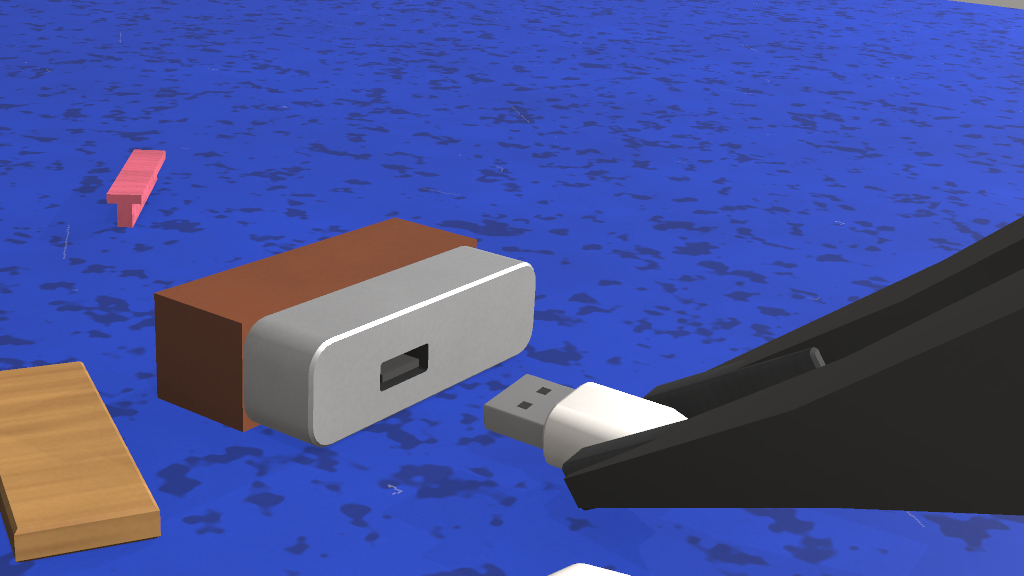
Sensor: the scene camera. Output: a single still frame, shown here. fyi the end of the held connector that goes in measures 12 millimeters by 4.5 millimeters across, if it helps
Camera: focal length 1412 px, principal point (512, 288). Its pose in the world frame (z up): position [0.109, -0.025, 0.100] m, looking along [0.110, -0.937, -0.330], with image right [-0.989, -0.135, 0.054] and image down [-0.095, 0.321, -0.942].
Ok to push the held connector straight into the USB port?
Not yet. Turn the held connector 7.8° clockwise, as seen from its back end. Then push it straight in.

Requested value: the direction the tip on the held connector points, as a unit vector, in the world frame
[0.89, -0.46, 0.01]

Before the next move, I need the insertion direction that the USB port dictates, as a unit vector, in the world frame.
[0.89, -0.46, 0.00]

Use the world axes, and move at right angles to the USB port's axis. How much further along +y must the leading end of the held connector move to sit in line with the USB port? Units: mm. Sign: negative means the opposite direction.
0
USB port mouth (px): (404, 367)
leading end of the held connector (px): (505, 400)
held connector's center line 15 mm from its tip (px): (584, 427)
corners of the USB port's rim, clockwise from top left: (380, 363), (428, 342), (427, 370), (379, 392)
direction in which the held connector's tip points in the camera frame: [-0.82, -0.24, 0.53]
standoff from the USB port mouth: 21 mm
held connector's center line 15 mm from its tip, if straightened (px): (584, 427)
